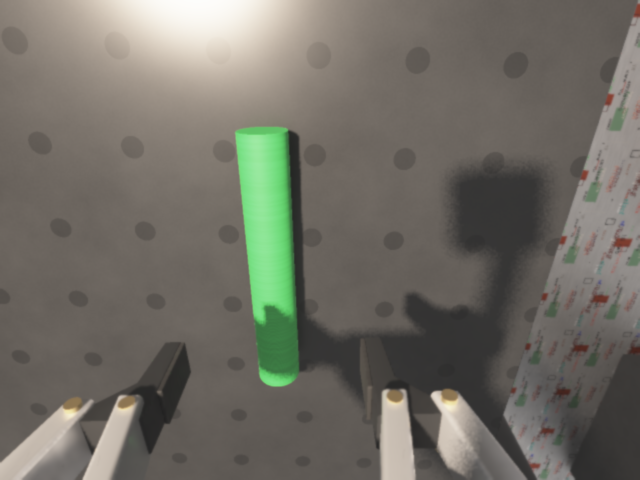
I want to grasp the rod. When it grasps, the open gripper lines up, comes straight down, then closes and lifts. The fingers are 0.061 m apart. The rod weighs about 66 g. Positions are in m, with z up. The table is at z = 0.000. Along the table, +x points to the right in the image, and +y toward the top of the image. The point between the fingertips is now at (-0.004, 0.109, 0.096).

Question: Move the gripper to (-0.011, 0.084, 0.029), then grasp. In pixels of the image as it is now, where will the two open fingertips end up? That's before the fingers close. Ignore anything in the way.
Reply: (218, 308) and (331, 305)

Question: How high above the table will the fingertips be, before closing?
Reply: 0.029 m

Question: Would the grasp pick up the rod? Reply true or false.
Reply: false

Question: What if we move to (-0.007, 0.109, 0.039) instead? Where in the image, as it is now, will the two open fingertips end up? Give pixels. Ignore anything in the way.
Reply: (216, 277) and (341, 274)

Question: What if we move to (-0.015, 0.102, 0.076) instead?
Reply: (176, 339) and (325, 335)

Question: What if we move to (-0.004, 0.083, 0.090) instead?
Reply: (202, 398) and (355, 395)
